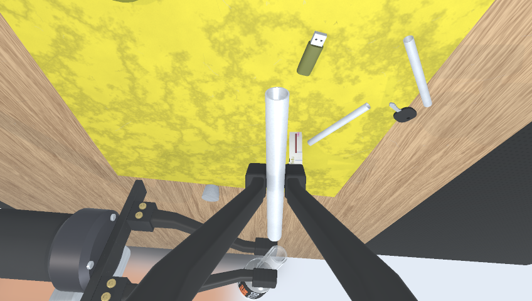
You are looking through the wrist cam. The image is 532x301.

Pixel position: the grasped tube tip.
(274, 234)
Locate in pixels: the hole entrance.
(278, 254)
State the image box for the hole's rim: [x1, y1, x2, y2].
[271, 247, 285, 261]
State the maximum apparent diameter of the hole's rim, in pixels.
15 px
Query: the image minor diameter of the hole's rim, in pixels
12 px
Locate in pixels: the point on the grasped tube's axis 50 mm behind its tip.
(275, 185)
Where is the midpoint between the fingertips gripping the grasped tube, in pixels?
(275, 174)
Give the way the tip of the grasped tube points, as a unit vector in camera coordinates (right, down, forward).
[0.01, 0.71, 0.70]
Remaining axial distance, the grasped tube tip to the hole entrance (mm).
21.8 mm
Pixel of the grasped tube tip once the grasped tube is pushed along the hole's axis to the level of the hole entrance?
(263, 248)
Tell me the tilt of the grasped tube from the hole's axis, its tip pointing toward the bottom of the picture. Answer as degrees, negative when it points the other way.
2.5
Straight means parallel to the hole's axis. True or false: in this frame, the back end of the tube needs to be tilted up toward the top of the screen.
False
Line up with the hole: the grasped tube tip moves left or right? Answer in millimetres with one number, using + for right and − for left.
11.0
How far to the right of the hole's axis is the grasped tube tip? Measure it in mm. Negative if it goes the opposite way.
-11.0
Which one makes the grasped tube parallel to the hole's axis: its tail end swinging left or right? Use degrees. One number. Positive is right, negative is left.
19.4
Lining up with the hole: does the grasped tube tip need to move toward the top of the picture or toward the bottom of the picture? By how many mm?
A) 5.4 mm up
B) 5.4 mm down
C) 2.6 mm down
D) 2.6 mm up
C
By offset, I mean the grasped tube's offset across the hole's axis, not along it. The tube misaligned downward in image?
No
